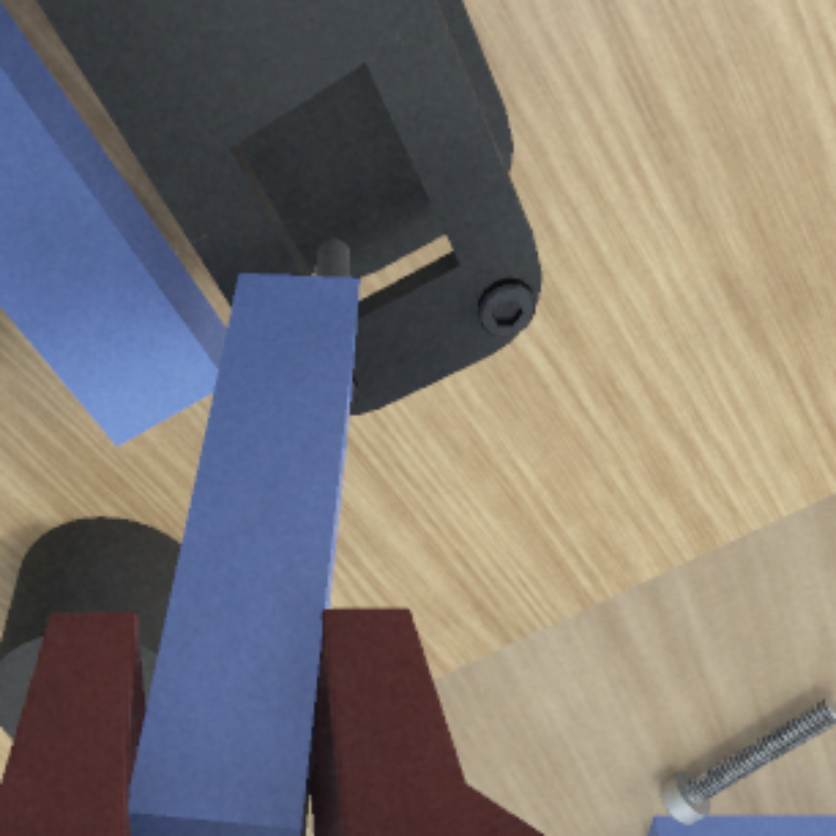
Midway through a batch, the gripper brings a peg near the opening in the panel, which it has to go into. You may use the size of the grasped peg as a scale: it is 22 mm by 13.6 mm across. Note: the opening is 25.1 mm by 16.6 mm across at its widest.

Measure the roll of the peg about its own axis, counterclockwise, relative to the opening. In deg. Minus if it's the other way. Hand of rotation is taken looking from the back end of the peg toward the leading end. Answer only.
-31
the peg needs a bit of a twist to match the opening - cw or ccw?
ccw
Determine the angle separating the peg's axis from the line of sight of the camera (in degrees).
35
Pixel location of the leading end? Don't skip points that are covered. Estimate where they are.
x=296, y=361
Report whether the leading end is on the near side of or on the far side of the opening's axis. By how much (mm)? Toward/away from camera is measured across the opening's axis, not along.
13.7 mm to the far side
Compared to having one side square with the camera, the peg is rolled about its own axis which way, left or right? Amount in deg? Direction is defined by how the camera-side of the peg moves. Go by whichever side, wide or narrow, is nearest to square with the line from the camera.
6° left
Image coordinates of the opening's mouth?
x=348, y=209
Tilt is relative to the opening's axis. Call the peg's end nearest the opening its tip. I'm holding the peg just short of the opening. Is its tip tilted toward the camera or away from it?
Toward the camera.
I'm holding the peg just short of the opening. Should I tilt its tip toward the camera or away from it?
Away from the camera.
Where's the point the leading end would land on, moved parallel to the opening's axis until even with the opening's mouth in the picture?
x=297, y=322
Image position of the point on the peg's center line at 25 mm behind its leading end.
x=274, y=503
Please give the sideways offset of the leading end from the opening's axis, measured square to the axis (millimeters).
14.9
